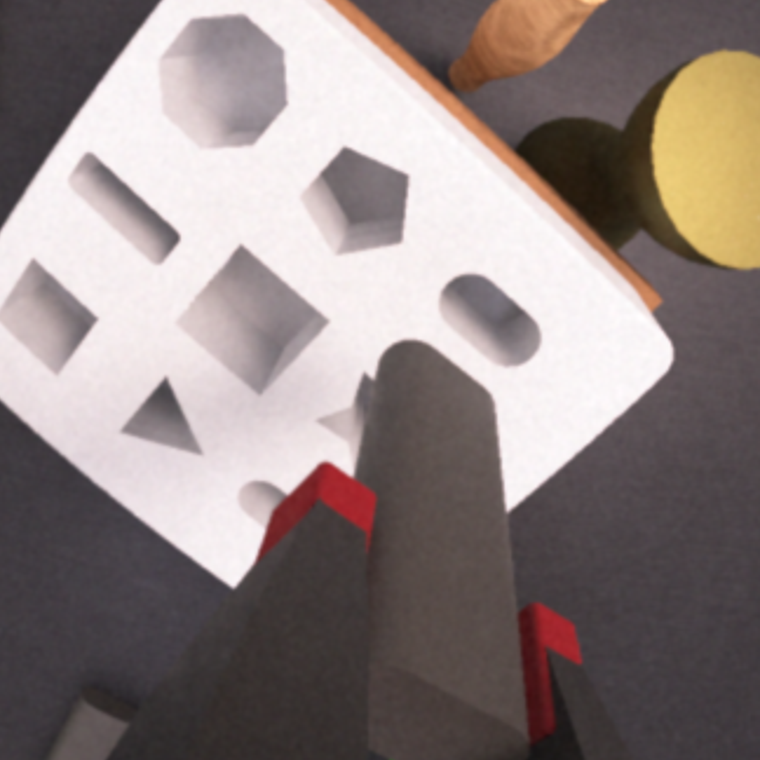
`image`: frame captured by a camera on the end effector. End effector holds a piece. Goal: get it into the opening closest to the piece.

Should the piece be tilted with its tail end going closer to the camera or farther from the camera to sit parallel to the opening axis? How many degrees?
0.0 degrees
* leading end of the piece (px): x=436, y=390
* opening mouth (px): x=490, y=321
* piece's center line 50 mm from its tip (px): x=428, y=568
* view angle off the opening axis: 22.0 degrees
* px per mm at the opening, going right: 4.6
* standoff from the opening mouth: 29.8 mm
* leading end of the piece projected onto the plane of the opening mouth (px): x=439, y=328
